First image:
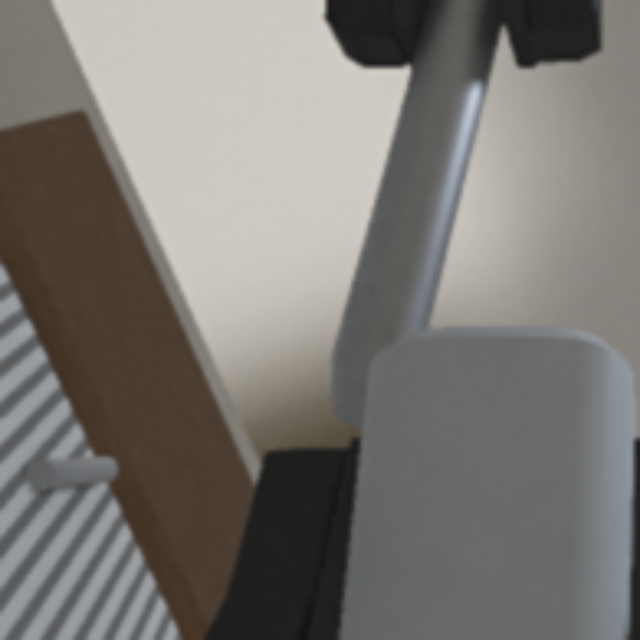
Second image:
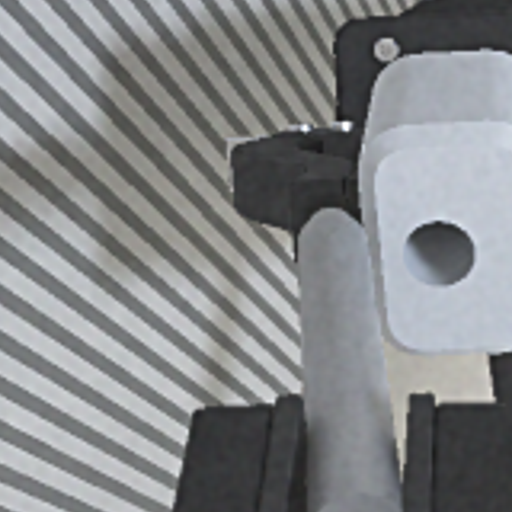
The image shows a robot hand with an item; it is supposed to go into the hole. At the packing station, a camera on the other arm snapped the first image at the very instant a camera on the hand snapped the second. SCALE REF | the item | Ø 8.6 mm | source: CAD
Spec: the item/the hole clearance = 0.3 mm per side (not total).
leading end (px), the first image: [361, 416]
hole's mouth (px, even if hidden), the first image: [490, 399]
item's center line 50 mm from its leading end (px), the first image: [462, 28]
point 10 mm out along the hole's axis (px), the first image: [496, 309]
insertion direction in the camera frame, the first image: [0.00, 0.87, -0.49]
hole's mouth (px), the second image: [439, 254]
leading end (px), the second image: [331, 228]
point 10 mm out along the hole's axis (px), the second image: [437, 291]
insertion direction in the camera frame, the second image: [0.00, -0.45, 0.90]
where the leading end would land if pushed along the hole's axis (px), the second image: [331, 226]
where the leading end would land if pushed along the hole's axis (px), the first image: [360, 421]

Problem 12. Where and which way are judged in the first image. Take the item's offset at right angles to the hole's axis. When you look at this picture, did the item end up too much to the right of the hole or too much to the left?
left

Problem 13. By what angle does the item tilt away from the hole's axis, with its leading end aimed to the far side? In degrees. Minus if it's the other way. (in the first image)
1

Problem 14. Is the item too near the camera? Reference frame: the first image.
No

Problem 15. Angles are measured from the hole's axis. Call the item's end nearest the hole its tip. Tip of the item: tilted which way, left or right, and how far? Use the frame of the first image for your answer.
7° to the left

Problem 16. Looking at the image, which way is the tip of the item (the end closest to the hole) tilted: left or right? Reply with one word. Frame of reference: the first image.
left
